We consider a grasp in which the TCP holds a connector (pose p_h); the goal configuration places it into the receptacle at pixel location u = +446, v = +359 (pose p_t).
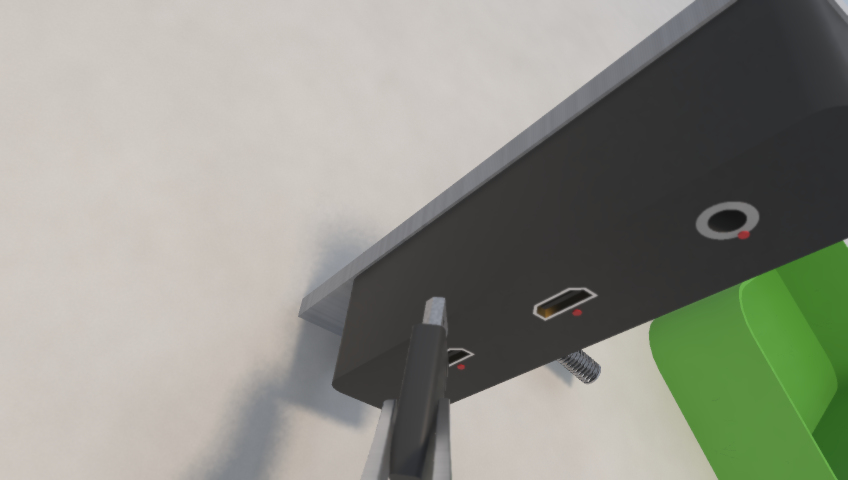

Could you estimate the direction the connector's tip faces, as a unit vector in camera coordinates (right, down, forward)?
[0.15, -0.77, 0.61]
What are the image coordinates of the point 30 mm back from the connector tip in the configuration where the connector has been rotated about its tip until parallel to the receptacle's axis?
(423, 433)
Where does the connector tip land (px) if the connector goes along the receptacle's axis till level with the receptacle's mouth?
(437, 307)
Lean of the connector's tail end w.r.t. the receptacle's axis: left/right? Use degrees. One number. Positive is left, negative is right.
2
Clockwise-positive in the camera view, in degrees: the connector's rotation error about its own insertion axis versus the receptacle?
-42°
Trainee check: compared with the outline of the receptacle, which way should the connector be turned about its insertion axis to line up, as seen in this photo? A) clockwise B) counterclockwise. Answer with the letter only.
A
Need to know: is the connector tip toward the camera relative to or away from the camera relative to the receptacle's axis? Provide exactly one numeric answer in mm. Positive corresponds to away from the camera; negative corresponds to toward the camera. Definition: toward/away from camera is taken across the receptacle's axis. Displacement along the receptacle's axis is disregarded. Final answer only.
-25.5
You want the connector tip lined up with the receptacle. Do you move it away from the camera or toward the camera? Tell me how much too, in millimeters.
away, 25.5 mm
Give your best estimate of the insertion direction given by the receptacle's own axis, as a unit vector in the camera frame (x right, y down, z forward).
[0.11, -0.78, 0.61]
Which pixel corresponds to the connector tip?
(437, 312)
